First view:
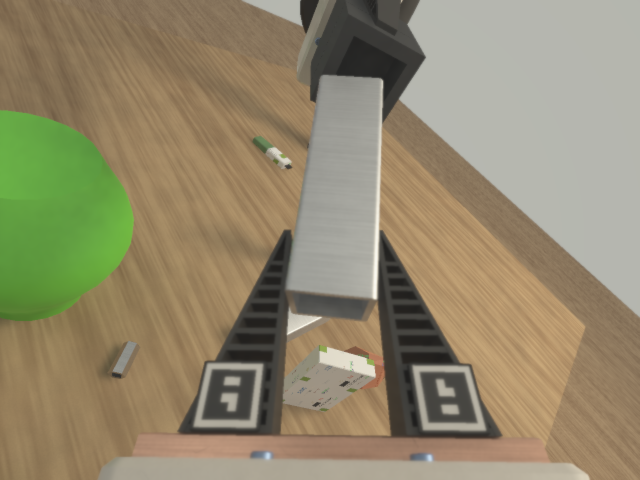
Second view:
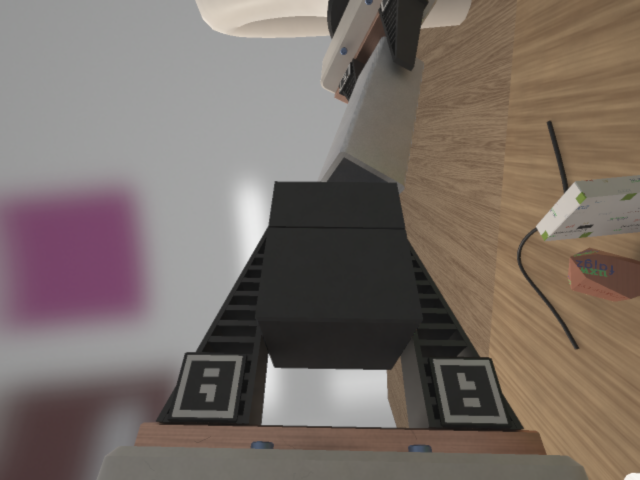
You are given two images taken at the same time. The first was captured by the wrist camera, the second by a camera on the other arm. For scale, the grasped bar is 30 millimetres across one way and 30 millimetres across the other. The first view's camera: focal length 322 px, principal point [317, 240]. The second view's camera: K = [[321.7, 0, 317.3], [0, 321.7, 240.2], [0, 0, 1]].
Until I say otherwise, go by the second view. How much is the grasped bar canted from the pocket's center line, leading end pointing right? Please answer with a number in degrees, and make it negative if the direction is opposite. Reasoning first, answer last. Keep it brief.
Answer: Leading end at [355, 191]
50 mm back along its center line: [374, 124]
If it were straight, that would be at [350, 123]
The difference has a component of 24.2 px right
At about 1.96 px/mm, that's 24.2 / 1.96 = 12.3 mm
Its back end leans asin(12.3 / 50) = 14° that way, so its leading end points left
So: -14
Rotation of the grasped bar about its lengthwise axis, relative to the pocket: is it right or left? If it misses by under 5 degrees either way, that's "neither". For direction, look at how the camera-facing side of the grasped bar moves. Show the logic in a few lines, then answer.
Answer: Across its leading end, its midline runs from [324, 174] to [385, 207]
Matched to the pocket, that would run from [321, 184] to [391, 198]
So it's rolled about 25° right
So: right
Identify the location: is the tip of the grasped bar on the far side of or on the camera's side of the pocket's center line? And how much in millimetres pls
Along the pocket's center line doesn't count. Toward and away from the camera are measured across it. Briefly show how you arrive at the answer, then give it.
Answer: The second view: leading end at [355, 191], pocket at [333, 221]
The first view: leading end at [349, 103], pocket at [365, 79]
Let g be the gap along the axis, d the offset away from the second view's camera, and s the offset to the right in the second view
s ≈ 9.9 mm
In the second view it looks 12.7 mm out along the axis: 0.76 g - 0.65 d + 0.03 s = 12.7
In the first view it looks 8.0 mm out along the axis: 0.41 g + 0.69 d + 0.6 s = 8.0
Solving: g = 12.5 mm, d = -4.5 mm
So: 4.5 mm to the camera's side
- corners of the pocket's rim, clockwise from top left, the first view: [353, 35], [407, 64], [374, 116], [325, 94]
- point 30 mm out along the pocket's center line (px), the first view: [371, 108]
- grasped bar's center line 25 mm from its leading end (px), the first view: [345, 139]
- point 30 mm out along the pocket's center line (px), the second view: [332, 173]
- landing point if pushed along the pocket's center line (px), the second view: [357, 213]
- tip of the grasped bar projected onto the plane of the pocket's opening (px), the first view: [347, 92]
